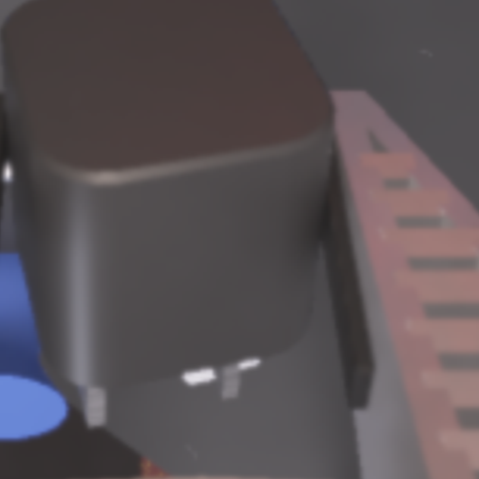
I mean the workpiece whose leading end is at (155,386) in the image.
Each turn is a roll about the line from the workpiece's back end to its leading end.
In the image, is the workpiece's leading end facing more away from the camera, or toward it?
away
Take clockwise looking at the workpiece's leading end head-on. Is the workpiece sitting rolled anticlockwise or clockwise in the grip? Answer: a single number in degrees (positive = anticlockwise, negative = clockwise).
-14
